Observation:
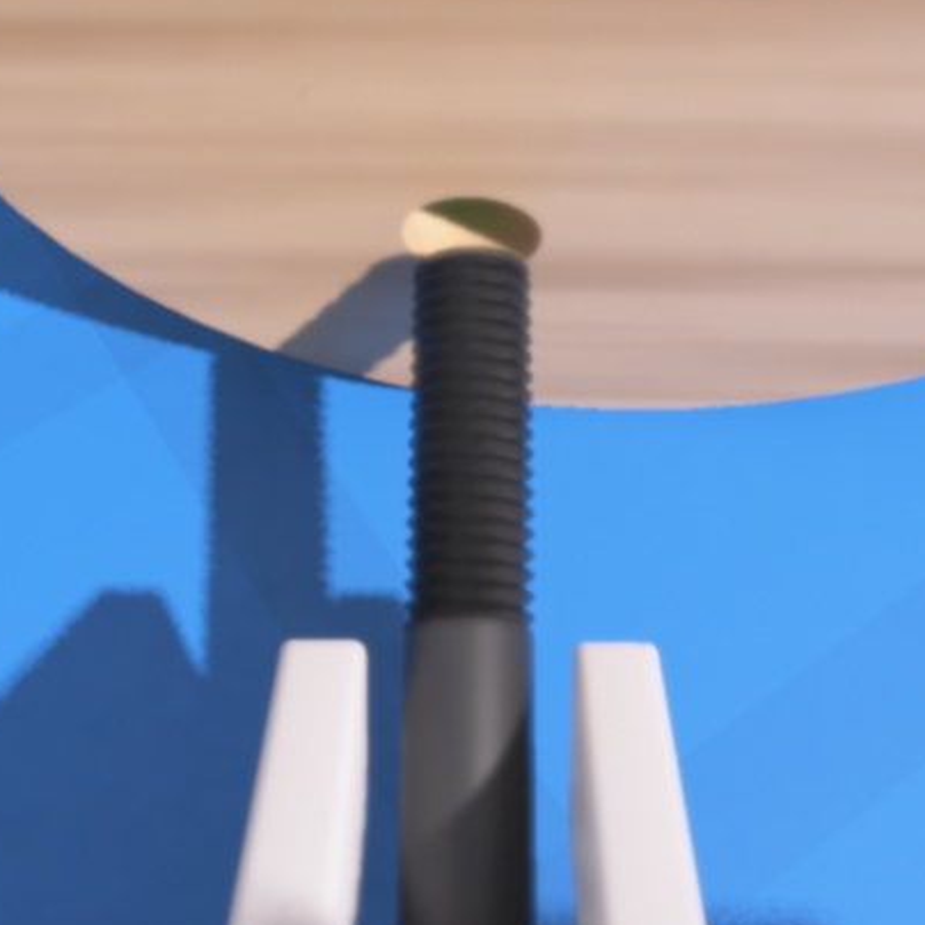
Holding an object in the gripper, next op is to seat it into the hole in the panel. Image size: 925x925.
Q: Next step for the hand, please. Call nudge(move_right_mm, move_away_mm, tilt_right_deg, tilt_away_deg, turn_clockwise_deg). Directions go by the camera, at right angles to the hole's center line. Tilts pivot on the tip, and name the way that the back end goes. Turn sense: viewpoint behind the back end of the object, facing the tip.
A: nudge(-0.1, -0.7, -2, -7, 0)
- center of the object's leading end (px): [472, 268]
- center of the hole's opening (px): [472, 235]
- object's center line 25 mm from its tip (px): [467, 801]
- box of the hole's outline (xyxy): [402, 196, 541, 272]
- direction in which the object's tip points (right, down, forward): [0.01, -0.88, 0.48]
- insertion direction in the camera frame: [0.04, -0.81, 0.58]
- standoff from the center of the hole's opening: 1.5 mm
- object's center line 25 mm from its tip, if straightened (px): [446, 785]
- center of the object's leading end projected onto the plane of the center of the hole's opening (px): [473, 243]
